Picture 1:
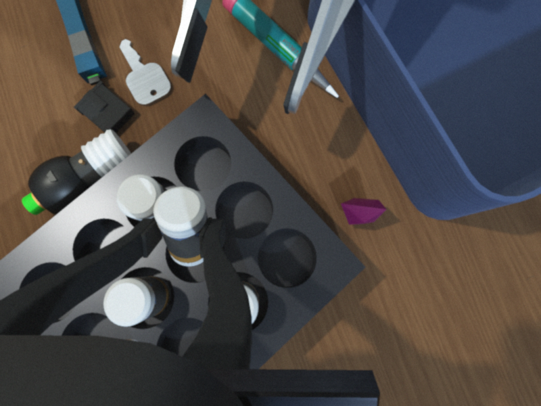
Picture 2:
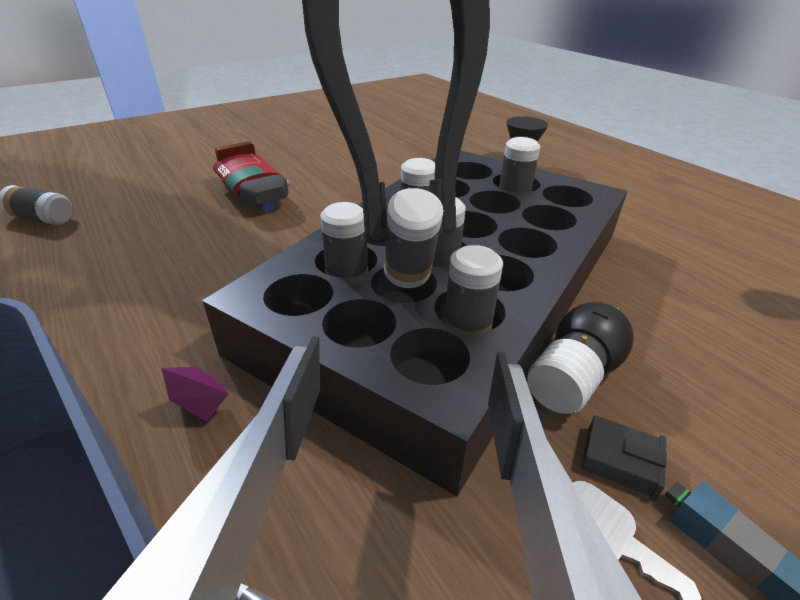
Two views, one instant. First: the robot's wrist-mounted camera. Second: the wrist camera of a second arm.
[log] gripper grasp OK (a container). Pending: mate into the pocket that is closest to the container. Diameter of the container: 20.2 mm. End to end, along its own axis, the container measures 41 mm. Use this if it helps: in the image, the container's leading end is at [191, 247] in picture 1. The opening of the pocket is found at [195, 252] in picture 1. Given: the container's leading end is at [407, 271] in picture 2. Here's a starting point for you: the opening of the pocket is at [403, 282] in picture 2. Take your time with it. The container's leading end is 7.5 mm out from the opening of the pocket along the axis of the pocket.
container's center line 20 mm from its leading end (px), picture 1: [185, 229]
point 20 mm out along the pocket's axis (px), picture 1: [187, 251]
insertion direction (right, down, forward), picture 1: [-0.02, 0.16, 0.99]
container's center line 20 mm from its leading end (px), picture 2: [411, 242]
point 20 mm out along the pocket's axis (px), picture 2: [405, 243]
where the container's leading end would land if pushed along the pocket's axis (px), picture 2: [406, 284]
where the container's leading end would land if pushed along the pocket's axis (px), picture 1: [193, 248]

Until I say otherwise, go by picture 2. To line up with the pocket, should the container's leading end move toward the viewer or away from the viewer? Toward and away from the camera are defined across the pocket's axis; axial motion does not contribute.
away

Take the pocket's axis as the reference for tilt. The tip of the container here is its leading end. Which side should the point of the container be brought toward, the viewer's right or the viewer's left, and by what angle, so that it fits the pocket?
The viewer's right, 3°

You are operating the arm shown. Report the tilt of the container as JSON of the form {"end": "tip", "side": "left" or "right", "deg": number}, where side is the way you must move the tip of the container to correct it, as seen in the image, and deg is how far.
{"end": "tip", "side": "right", "deg": 3}

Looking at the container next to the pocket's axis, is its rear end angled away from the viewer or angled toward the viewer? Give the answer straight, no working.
toward

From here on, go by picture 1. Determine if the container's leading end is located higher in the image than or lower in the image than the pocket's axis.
higher

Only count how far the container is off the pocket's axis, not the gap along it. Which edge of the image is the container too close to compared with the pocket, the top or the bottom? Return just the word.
top
